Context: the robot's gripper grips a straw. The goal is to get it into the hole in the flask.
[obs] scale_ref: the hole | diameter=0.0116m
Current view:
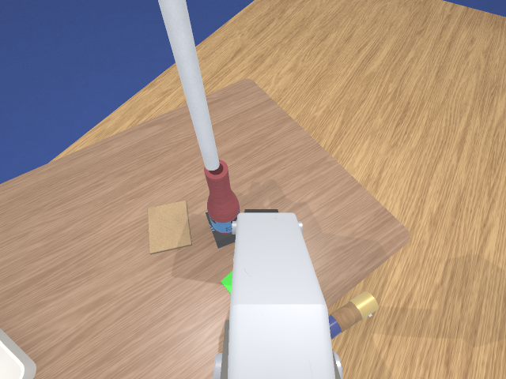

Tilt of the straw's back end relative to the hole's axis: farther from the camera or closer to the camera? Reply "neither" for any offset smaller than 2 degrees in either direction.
farther
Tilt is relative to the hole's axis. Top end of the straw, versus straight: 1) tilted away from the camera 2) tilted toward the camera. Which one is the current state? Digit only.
1
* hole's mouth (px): (216, 168)
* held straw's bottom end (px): (212, 164)
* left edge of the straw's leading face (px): (205, 166)
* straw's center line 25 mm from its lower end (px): (206, 141)
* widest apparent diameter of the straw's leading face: 15 px
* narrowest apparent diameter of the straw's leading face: 11 px
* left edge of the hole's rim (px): (208, 170)
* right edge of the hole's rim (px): (223, 167)
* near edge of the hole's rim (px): (217, 174)
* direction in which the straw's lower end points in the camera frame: [0.03, 0.55, 0.83]
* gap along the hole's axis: 9.1 mm
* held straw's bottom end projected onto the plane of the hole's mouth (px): (213, 171)
